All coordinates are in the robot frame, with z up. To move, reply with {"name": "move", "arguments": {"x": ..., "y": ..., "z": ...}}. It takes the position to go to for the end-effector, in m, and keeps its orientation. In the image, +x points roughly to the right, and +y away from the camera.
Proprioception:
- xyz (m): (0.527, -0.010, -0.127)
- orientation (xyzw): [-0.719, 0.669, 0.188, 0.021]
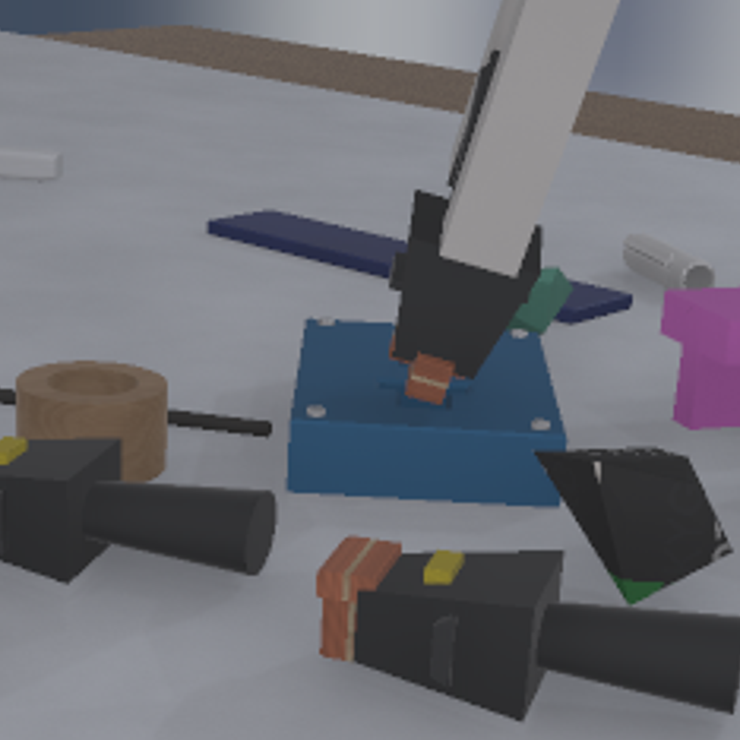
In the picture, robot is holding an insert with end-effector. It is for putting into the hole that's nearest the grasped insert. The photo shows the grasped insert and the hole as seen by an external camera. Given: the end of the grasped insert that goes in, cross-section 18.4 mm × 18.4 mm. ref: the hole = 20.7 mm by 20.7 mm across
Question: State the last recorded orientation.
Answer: [-0.719, 0.669, 0.188, 0.021]

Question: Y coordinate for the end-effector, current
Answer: -0.010 m
